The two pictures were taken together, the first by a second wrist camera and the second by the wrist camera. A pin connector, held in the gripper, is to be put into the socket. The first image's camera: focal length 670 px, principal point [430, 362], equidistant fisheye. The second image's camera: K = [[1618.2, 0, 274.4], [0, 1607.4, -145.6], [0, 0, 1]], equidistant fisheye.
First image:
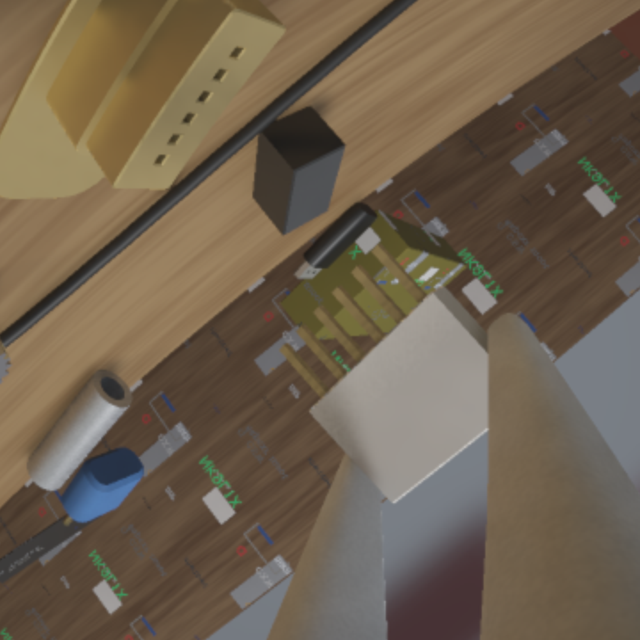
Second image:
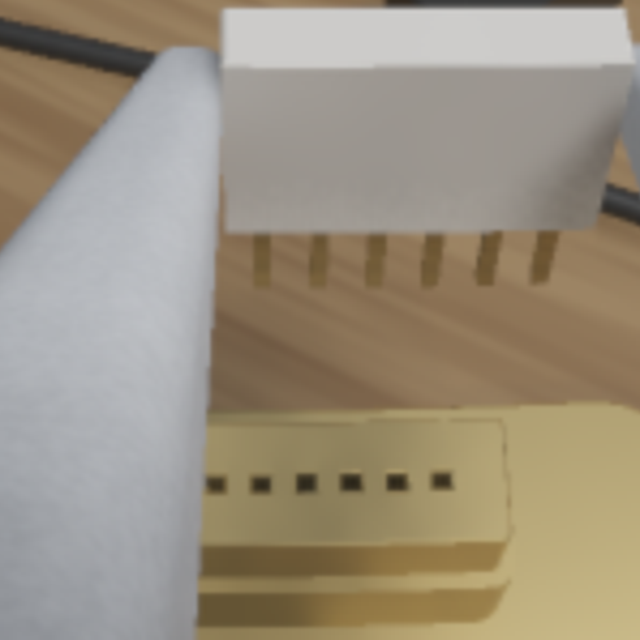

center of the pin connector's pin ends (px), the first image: [327, 298]
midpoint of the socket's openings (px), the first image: [196, 108]
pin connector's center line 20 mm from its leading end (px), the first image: [406, 388]
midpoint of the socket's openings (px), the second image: [328, 482]
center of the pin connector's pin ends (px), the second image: [401, 280]
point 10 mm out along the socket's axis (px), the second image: [331, 450]
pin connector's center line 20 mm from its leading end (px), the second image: [416, 145]
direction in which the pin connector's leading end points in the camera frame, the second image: [0.00, 0.76, 0.65]
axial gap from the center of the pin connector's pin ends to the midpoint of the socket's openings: 42.1 mm
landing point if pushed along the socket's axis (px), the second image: [376, 446]
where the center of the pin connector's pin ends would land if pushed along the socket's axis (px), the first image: [196, 133]

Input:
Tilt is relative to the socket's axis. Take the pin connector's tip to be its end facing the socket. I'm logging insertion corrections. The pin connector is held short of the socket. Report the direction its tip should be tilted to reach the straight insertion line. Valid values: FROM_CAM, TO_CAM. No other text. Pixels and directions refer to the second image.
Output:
FROM_CAM

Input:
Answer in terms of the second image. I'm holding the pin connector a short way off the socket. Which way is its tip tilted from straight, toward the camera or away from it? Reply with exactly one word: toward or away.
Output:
toward

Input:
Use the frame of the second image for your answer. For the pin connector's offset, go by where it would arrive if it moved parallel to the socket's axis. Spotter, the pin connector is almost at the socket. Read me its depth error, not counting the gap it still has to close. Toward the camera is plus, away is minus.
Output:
-5.1 mm

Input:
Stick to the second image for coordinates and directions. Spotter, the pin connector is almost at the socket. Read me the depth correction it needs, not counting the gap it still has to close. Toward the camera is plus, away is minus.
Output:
+5.1 mm
